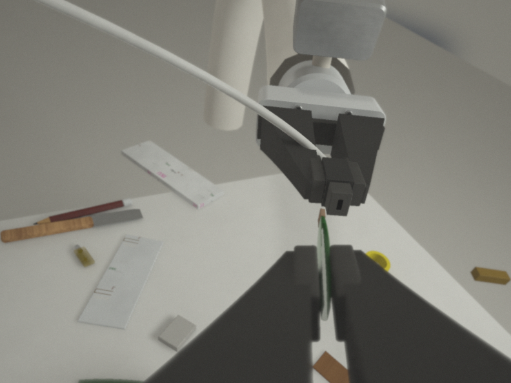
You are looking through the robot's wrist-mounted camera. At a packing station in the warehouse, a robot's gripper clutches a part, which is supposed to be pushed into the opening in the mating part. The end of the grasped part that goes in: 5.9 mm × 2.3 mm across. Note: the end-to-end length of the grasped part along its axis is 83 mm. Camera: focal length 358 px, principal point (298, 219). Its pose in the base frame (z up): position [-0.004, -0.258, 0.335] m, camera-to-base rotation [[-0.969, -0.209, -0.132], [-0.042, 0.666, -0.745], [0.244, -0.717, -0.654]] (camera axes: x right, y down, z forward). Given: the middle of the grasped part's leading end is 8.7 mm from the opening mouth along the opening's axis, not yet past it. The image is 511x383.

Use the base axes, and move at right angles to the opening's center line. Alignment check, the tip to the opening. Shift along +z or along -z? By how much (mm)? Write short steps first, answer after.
Move right ≈ 9.5 mm, along [-0.89, -0.11, 0.45]
Move to the far side ≈ 3.2 mm, along [-0.45, 0.05, -0.89]
z: 9.5 × 0.45 + 3.2 × -0.89 = 1.4 mm
So: 1.4 mm +z
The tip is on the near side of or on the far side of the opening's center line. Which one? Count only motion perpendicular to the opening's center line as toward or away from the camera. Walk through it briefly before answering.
Tip at (321, 214), opening at (339, 204)
Gap along the axis ≈ 8.7 mm
Pushed straight in, it lands at (319, 203)
Its miss has a component of 5.3 px to the near side
Scale that way ≈ 1.66 px/mm
Offset = 5.3 / 1.66 = 3.2 mm
So: near side
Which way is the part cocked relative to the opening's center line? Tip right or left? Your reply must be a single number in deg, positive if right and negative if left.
+1
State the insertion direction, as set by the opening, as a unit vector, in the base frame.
[0.07, -0.99, -0.09]
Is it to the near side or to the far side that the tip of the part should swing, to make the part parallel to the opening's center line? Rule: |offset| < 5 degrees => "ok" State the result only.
near side
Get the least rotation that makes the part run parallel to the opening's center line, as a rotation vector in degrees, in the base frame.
[-18, -2, 10]
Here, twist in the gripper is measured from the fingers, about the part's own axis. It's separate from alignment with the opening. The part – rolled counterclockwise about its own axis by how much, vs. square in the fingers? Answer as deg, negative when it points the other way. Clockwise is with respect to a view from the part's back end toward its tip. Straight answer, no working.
-12
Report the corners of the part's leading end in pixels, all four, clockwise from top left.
(320, 207), (325, 208), (322, 220), (317, 219)
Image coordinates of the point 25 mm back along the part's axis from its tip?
(322, 232)
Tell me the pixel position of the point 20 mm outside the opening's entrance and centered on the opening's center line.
(346, 230)
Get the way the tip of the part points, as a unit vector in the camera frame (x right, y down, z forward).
[0.05, -0.31, 0.95]
